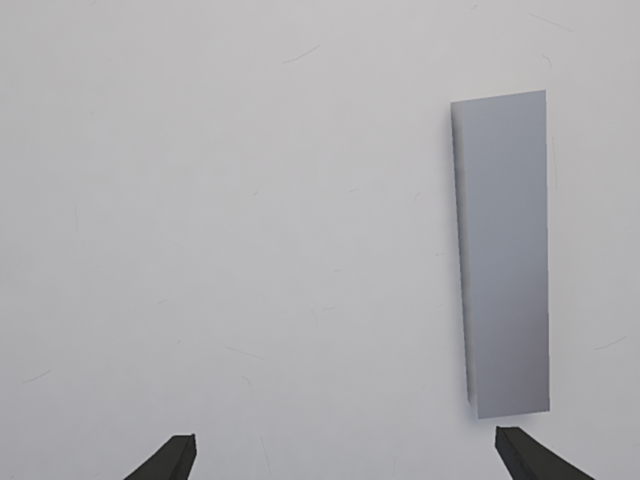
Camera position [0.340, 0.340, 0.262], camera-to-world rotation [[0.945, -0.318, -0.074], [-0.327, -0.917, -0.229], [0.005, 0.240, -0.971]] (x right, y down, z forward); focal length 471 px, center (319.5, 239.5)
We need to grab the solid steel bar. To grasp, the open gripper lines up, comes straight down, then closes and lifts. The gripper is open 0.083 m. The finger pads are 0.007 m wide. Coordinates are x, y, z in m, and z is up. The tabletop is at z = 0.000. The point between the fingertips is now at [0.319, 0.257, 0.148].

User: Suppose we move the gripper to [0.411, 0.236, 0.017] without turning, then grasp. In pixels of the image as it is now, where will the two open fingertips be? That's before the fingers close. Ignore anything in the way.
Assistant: [427, 268] and [580, 264]

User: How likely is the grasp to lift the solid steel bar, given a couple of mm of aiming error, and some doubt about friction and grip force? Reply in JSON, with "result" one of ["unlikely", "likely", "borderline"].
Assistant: {"result": "likely"}

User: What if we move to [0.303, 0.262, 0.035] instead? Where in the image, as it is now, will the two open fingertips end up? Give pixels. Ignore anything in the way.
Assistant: [217, 299] and [379, 295]
